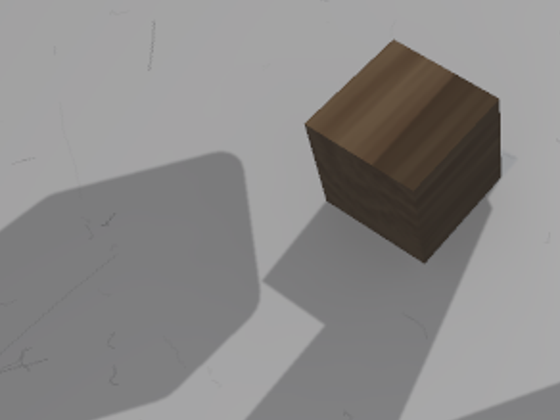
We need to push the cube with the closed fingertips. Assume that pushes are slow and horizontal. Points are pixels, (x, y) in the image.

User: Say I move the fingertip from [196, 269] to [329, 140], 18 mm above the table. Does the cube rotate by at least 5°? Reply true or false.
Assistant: true
